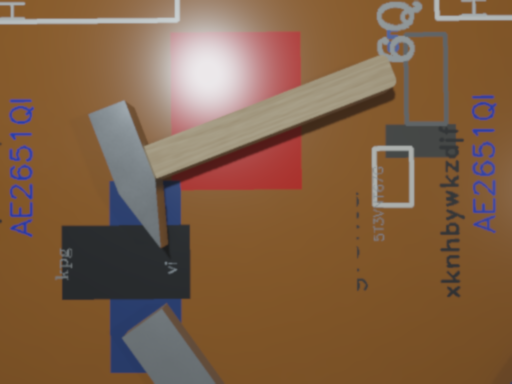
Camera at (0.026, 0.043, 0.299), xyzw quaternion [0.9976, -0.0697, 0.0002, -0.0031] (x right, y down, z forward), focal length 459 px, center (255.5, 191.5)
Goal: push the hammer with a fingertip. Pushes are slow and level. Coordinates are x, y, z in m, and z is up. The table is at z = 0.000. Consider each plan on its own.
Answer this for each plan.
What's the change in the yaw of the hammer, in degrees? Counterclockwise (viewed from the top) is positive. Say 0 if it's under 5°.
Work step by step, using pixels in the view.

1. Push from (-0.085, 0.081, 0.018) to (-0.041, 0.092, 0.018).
Center of mass: (147, 160)
Path: (66, 158) to (136, 131)
Looking along the push, its line passes 0.018 m left of the center of mass.
Pushing on the left turns it clockwise.
Answer: -27

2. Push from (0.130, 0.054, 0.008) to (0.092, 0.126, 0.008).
Center of mass: (147, 160)
Path: (414, 155) to (340, 51)
Looking along the push, its line passes 0.139 m right of the center of mass.
Pushing on the right turns it counterclockwise.
Answer: 16

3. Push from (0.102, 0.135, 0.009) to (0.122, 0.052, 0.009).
Center of mass: (147, 160)
Path: (354, 34) to (403, 159)
Looking along the push, its line passes 0.150 m left of the center of mass.
Pushing on the left turns it clockwise.
Answer: -25

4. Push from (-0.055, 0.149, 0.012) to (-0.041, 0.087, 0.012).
Center of mass: (147, 160)
Path: (103, 45) to (140, 140)
The line of the push goes through the center of mass.
That leaves almost no lever to turn it.
Answer: 0

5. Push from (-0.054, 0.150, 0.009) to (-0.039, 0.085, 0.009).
Center of mass: (147, 160)
Path: (106, 45) to (144, 143)
Looking along the push, its line passes 0.002 m left of the center of mass.
That leaves almost no lever to turn it.
Answer: 0

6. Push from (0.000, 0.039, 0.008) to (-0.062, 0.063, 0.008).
Center of mass: (147, 160)
Path: (216, 206) to (112, 183)
Looking along the push, its line passes 0.019 m left of the center of mass.
Pushing on the left turns it clockwise.
Answer: -35

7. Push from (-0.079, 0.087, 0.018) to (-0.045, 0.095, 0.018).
Center of mass: (147, 160)
Path: (74, 147) to (128, 126)
Looking along the push, its line passes 0.022 m left of the center of mass.
Pushing on the left turns it clockwise.
Answer: -24

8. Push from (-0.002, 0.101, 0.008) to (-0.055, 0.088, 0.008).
Center of mass: (147, 160)
Path: (198, 111) to (118, 142)
Looking along the push, its line passes 0.018 m right of the center of mass.
Pushing on the right turns it counterclockwise.
Answer: 22
